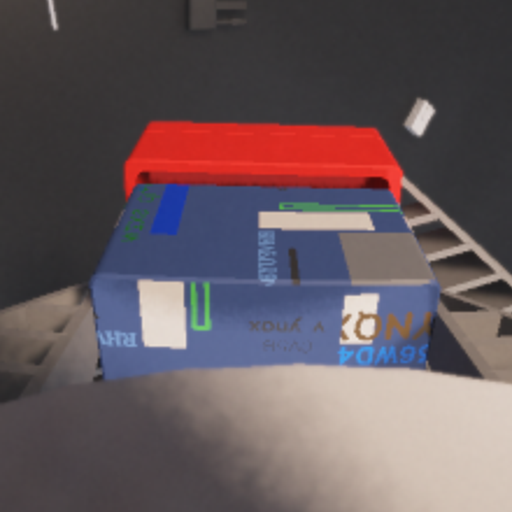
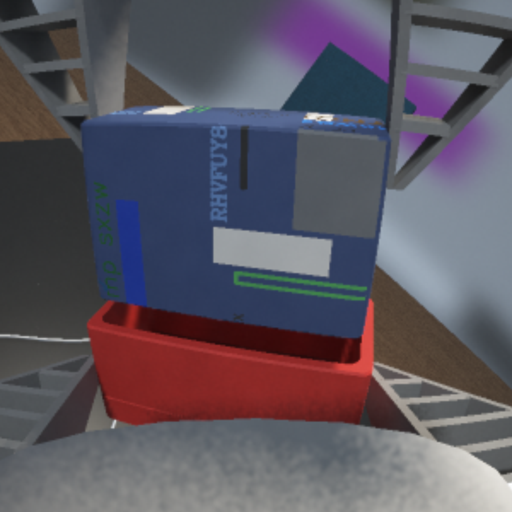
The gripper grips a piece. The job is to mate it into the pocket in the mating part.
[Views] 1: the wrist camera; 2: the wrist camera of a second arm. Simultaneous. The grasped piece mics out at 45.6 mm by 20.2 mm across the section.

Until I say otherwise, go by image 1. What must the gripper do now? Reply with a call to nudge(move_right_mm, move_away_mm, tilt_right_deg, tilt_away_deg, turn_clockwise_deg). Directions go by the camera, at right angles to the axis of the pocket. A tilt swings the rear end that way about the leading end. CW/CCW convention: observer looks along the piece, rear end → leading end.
nudge(0.0, 0.0, 0, 0, 0)
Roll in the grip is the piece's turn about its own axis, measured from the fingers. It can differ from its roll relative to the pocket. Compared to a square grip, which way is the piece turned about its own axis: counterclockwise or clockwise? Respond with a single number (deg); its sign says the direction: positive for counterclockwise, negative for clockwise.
0.0
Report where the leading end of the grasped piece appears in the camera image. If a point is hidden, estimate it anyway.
(262, 238)
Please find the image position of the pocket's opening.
(262, 227)
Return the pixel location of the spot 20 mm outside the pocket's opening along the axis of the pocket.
(263, 284)
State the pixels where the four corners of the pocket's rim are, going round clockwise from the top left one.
(134, 170), (391, 177), (379, 276), (140, 271)
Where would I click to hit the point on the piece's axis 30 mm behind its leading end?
(264, 341)
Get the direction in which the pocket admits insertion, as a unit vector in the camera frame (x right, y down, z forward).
[-0.05, -0.33, 0.94]
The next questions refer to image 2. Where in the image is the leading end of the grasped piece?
(235, 291)
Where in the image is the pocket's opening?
(235, 312)
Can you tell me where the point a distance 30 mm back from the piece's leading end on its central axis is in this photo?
(237, 121)
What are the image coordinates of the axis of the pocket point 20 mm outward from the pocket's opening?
(236, 209)
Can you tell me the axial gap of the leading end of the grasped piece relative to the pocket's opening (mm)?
4.5 mm
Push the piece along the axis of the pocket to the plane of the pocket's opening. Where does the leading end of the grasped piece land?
(235, 312)
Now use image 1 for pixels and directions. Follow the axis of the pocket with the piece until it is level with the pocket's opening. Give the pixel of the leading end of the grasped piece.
(262, 227)
